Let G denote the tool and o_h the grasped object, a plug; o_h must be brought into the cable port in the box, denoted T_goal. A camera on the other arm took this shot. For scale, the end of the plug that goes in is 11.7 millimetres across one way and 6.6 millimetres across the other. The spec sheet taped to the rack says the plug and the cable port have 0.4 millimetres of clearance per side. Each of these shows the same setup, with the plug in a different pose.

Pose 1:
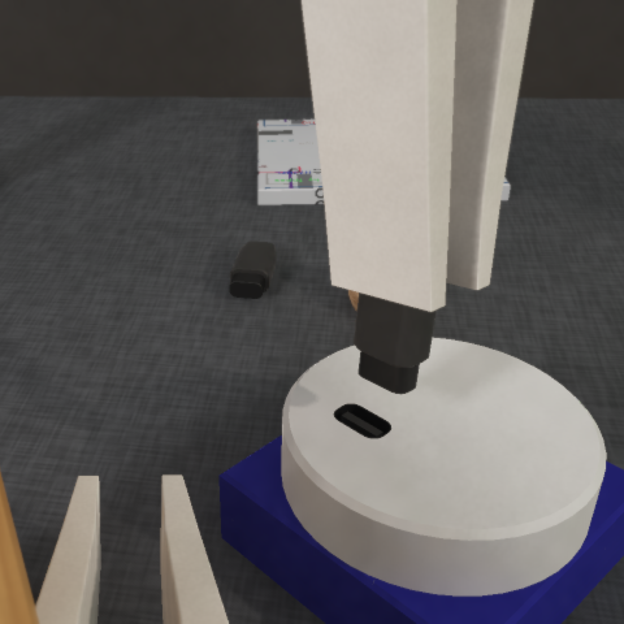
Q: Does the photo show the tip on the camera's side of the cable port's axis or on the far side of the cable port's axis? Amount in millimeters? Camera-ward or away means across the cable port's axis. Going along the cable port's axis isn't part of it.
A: 1.8 mm to the camera's side
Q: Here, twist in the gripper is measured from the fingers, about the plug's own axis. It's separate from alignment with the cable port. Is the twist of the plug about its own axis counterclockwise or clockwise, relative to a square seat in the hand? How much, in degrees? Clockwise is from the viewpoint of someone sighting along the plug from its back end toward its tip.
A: 0°
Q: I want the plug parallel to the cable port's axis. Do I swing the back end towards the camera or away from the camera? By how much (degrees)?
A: 7° towards
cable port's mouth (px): (362, 420)

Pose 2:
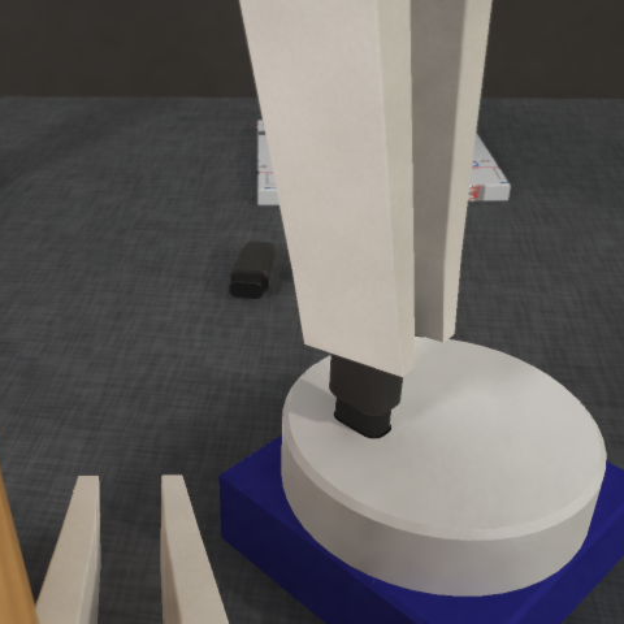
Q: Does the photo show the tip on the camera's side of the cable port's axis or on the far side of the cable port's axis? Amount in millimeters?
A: 0.1 mm to the camera's side
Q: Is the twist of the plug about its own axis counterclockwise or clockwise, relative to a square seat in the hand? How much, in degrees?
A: 5° clockwise
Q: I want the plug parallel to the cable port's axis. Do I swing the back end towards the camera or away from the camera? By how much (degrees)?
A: 0°
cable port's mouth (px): (362, 420)

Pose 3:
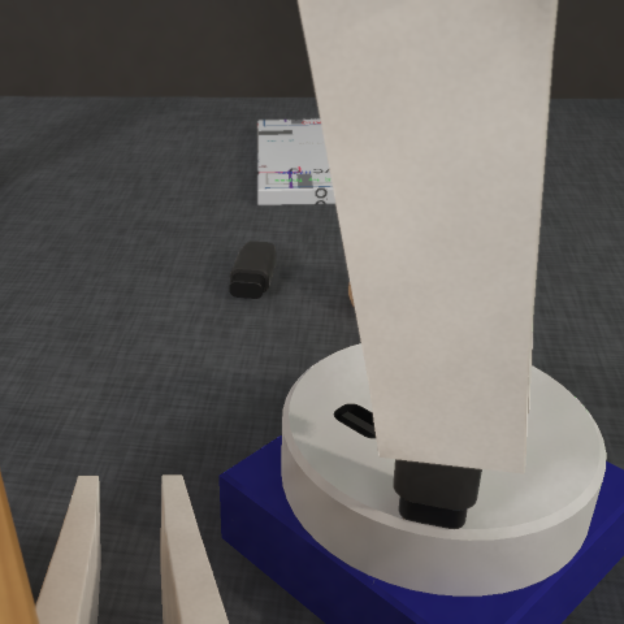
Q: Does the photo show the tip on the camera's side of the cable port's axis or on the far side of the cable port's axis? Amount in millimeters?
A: 23.8 mm to the camera's side
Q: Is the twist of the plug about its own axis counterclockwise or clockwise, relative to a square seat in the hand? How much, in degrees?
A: 2° counterclockwise
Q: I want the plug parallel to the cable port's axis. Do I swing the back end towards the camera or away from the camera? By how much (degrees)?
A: 4° away
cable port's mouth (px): (362, 420)

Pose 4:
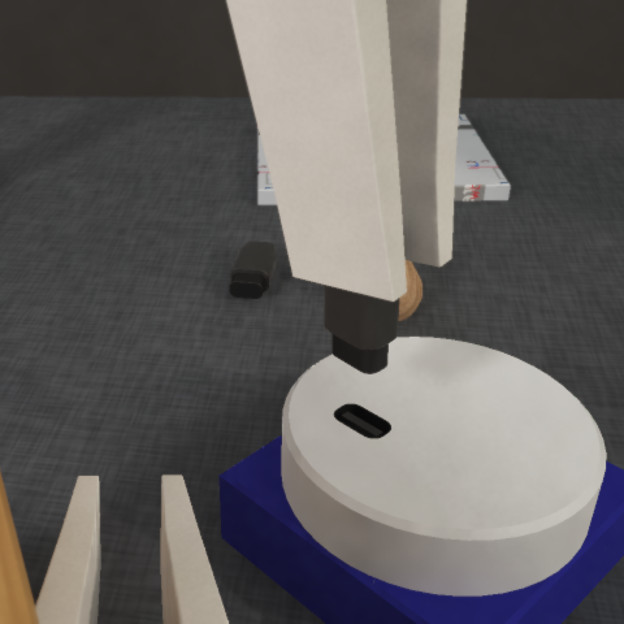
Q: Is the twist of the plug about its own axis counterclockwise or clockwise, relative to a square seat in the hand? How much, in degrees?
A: 9° clockwise
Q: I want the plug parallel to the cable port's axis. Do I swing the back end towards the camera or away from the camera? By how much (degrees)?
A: 1° away
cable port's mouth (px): (362, 420)

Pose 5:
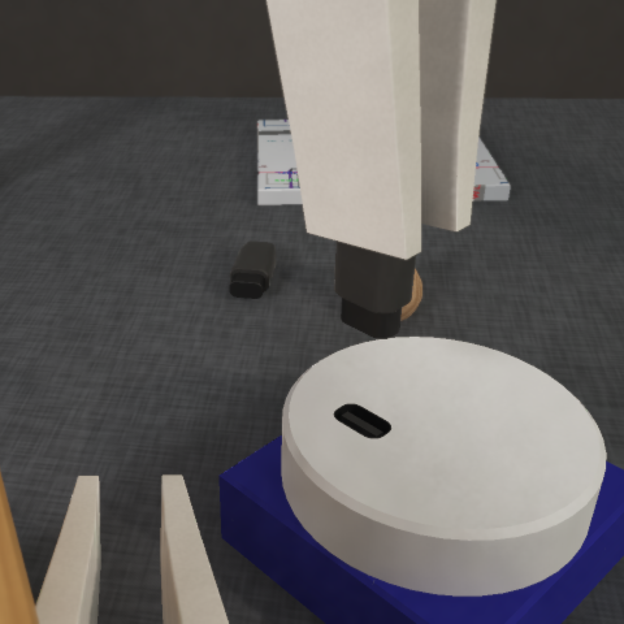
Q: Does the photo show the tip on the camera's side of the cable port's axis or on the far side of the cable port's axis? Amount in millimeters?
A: 0.0 mm
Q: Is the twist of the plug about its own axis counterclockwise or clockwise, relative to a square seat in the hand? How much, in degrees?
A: 0°
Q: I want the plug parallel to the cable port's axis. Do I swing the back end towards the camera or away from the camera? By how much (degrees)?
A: 0°
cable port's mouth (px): (362, 420)
